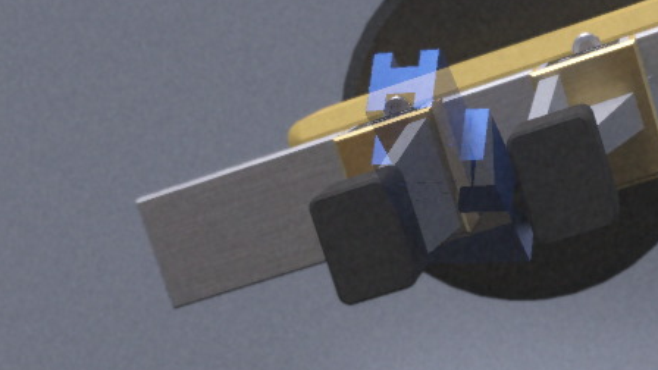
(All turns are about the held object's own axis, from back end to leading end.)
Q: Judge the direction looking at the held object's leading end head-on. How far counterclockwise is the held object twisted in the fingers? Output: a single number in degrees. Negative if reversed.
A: -16.4
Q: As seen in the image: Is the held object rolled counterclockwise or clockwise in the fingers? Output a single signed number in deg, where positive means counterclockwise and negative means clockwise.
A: -16.4
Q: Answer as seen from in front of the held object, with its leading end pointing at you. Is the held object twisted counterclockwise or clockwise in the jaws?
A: clockwise
